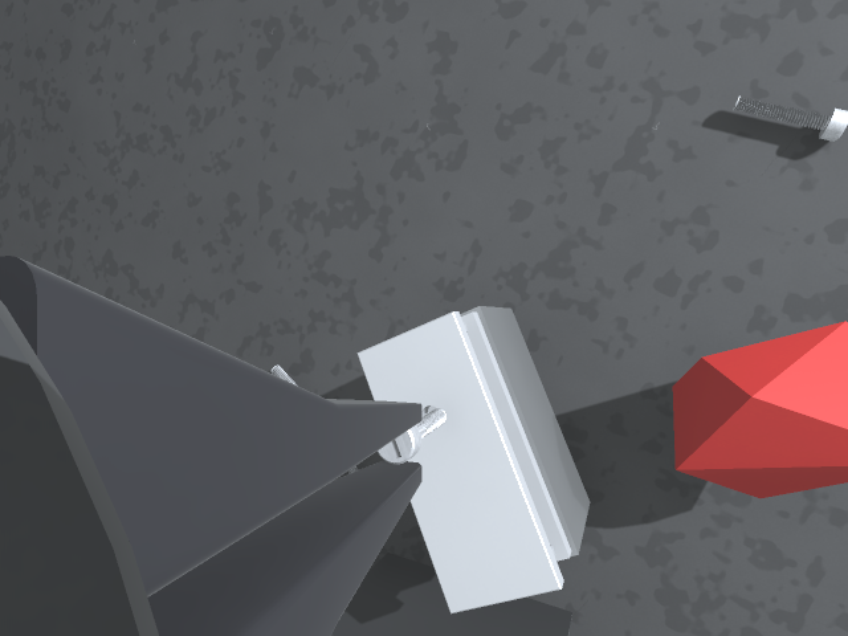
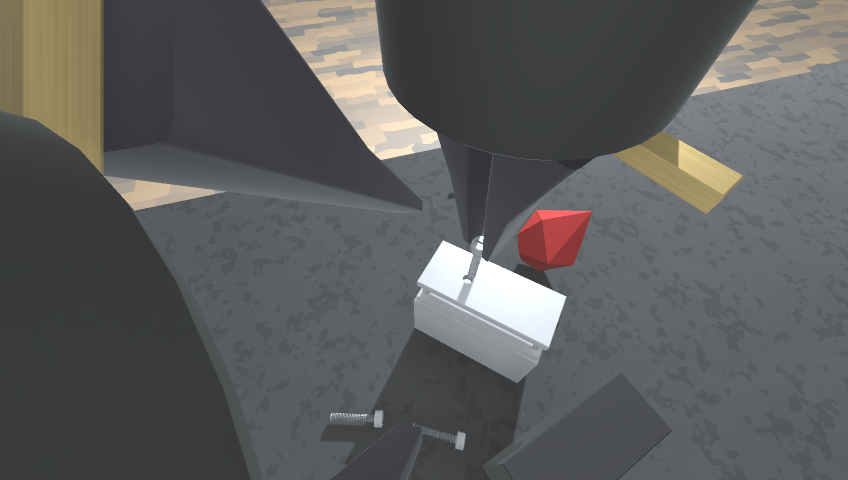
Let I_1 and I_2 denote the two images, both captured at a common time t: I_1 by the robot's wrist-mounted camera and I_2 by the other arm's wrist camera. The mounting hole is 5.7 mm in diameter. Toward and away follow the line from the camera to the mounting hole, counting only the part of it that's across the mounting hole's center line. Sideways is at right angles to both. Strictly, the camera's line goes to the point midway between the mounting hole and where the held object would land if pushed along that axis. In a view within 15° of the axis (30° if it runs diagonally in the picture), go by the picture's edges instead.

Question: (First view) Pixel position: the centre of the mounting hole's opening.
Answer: (430, 415)

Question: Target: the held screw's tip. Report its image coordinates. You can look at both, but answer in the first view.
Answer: (438, 417)

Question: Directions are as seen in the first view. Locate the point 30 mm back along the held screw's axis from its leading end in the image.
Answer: (398, 440)

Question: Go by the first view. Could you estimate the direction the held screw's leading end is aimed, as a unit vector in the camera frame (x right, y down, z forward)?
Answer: [0.33, 0.00, 0.95]

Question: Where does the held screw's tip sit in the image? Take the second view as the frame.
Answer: (471, 275)

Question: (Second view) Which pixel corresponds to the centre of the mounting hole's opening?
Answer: (467, 279)

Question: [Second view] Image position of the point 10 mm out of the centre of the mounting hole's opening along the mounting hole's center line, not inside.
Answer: (469, 270)

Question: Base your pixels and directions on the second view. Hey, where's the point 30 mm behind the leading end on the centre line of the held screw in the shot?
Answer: (480, 246)

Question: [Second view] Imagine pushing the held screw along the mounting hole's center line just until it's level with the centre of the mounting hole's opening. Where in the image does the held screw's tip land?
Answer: (471, 276)

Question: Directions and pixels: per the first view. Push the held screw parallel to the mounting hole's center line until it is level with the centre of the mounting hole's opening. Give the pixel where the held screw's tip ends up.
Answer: (440, 416)

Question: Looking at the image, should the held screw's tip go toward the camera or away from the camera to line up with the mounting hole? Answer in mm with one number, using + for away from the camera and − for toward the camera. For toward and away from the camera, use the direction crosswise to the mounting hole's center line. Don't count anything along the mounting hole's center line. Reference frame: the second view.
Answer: -2.3
